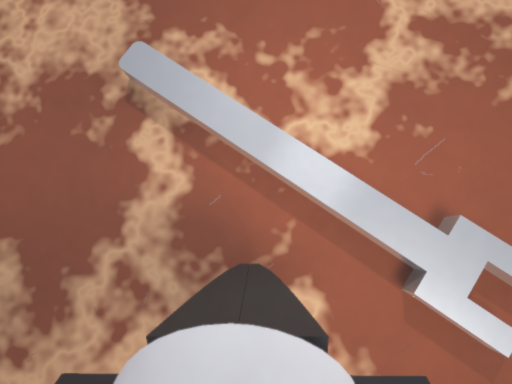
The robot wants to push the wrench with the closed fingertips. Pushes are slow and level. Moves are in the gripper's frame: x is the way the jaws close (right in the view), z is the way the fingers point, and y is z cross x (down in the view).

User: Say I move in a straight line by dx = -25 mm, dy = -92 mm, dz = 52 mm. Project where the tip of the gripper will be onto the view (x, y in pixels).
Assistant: (205, 84)

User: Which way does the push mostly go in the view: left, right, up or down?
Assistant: up

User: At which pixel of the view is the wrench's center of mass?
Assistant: (321, 181)

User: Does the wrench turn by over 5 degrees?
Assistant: Yes.

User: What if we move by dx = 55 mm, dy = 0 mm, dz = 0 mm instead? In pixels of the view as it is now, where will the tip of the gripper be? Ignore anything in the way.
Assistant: (358, 268)
